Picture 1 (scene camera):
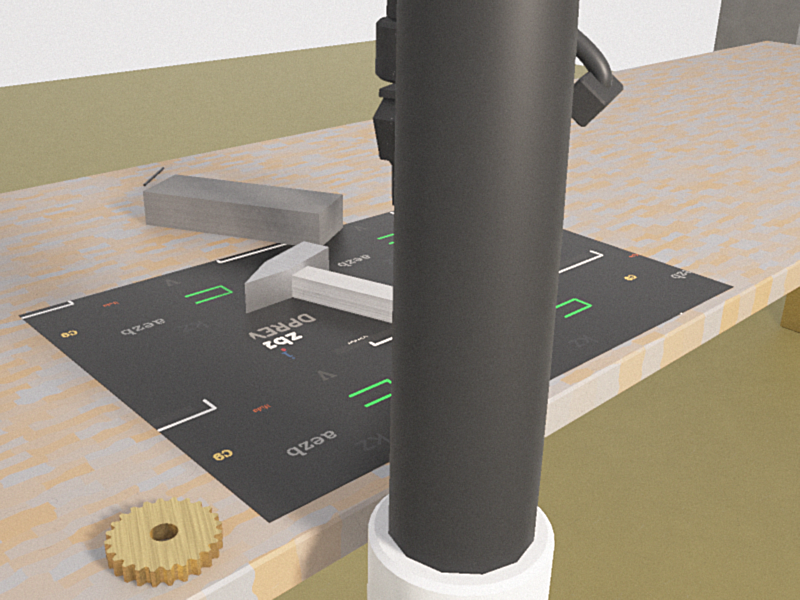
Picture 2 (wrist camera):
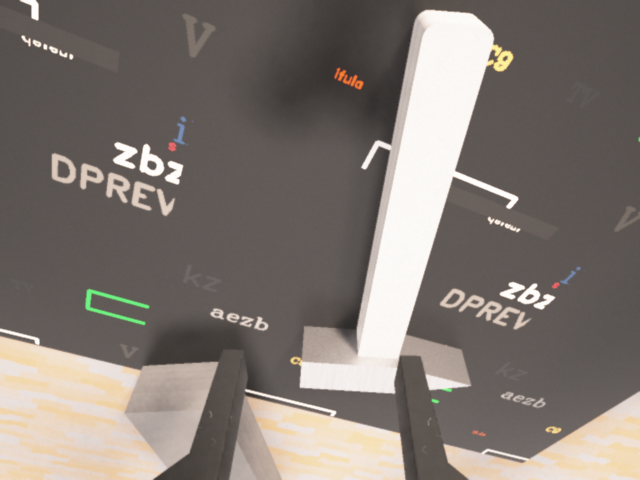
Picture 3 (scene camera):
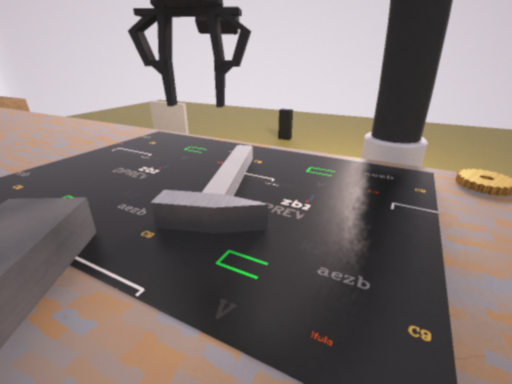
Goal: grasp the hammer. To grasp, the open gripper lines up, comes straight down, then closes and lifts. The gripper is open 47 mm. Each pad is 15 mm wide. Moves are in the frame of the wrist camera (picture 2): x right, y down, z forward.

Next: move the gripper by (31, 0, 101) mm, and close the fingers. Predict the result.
It's held firmly, and lifts cleanly.

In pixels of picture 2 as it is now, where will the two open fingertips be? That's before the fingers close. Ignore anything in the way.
(334, 310) and (420, 313)

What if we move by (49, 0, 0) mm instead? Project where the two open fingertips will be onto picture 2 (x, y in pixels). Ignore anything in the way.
(402, 364) and (554, 369)

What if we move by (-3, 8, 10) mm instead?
(240, 380) and (381, 385)

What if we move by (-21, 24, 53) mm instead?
(217, 384) and (325, 388)

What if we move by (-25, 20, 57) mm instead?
(211, 373) and (316, 377)
